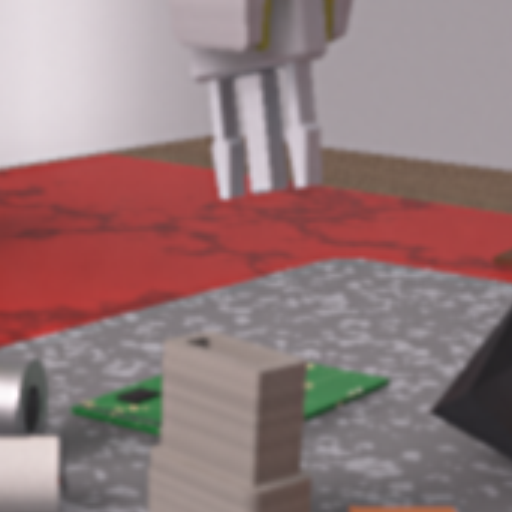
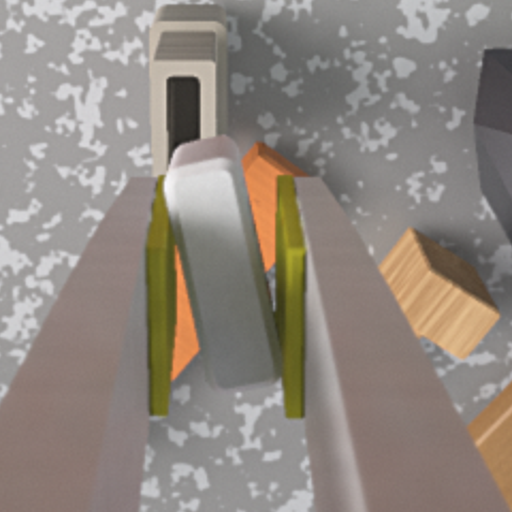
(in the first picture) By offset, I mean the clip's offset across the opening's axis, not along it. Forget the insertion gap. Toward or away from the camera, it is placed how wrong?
Too far away from the camera
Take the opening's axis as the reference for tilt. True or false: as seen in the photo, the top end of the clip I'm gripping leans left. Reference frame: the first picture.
True
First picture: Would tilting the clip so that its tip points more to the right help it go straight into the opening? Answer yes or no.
no
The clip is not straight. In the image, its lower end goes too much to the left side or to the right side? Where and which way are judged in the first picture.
right
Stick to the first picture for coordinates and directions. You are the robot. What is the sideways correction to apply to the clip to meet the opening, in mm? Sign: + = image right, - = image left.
-4.9 mm
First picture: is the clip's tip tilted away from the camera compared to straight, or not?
no
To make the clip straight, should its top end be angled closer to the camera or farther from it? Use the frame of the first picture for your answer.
It should be angled closer to the camera.
